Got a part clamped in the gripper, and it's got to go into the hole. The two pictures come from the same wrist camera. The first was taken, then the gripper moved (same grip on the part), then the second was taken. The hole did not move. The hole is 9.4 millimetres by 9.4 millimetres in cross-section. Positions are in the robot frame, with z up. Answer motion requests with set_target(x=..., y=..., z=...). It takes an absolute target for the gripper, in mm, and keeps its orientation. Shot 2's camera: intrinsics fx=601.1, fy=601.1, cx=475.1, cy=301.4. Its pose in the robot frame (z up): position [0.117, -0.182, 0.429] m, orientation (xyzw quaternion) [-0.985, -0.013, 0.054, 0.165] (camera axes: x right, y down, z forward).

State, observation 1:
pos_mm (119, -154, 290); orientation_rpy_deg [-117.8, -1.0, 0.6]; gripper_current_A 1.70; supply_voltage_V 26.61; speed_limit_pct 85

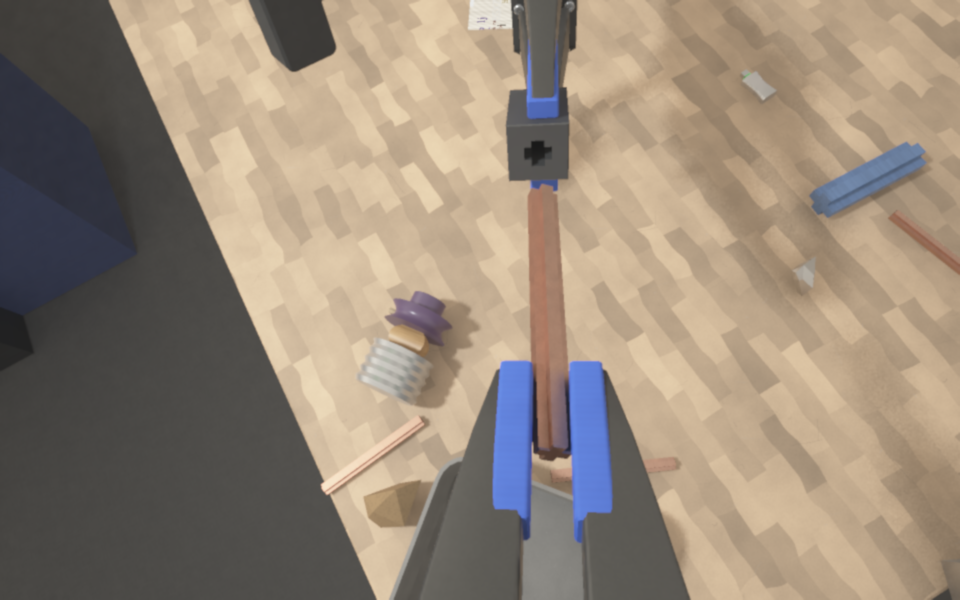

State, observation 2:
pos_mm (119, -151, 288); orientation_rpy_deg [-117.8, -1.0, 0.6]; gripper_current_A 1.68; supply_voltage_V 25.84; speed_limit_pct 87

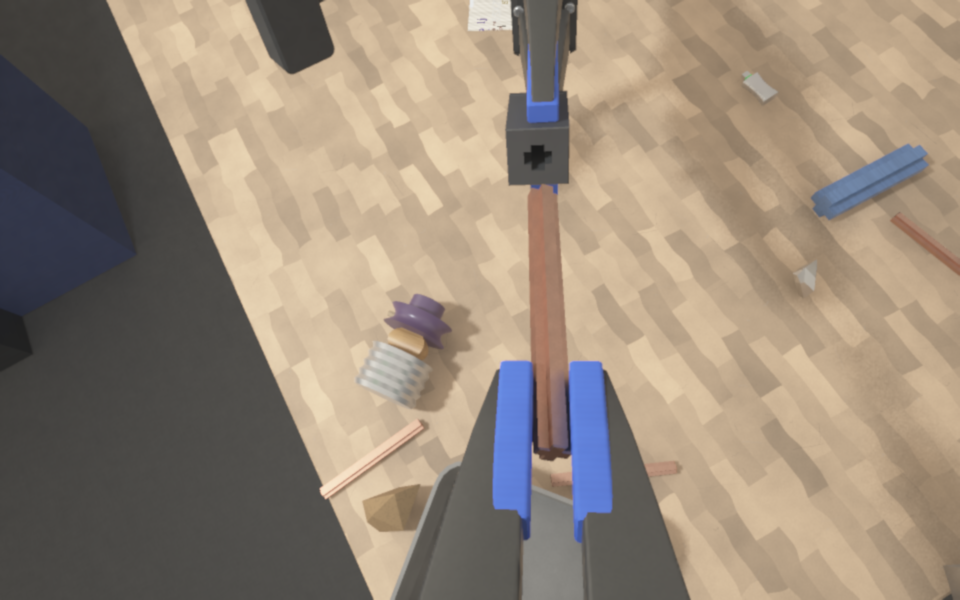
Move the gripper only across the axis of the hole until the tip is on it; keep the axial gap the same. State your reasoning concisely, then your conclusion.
Now at (119, -151, 288)
Move by (-2, 0, -1)
x: 119 - 2 = 117
y: -151 + 0 = -151
z: 288 - 1 = 287
Final answer: set_target(x=117, y=-151, z=287)
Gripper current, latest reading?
1.68 A
